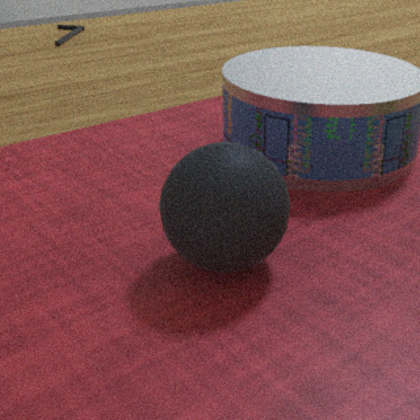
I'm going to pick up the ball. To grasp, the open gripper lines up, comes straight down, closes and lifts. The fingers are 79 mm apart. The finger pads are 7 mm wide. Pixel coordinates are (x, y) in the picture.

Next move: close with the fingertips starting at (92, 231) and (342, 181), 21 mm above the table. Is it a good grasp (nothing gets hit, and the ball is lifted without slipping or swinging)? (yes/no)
yes
